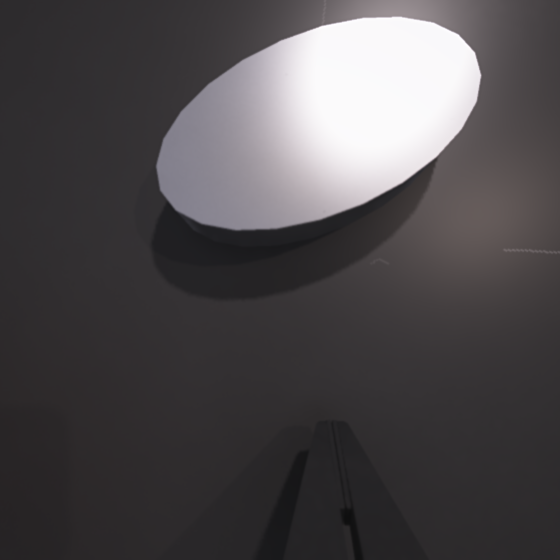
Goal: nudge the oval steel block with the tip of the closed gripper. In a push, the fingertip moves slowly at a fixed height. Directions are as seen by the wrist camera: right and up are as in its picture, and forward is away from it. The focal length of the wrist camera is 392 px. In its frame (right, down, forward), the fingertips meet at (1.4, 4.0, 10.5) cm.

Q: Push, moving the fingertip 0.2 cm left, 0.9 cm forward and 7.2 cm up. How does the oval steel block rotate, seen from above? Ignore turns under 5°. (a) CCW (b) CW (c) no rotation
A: c
